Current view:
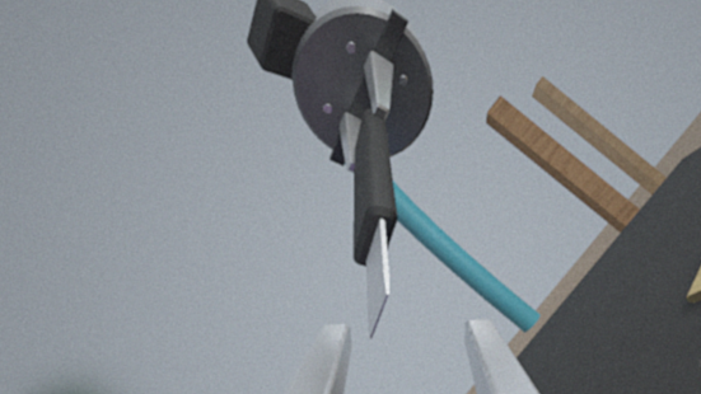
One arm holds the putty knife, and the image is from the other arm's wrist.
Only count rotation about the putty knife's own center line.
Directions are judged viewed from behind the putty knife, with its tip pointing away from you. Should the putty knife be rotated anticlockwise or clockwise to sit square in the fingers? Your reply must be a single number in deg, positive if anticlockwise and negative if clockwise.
+10
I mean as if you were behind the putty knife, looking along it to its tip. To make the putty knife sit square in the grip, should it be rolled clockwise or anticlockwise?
anticlockwise
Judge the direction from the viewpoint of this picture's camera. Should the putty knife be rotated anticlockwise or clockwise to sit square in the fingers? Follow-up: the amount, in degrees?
10° clockwise
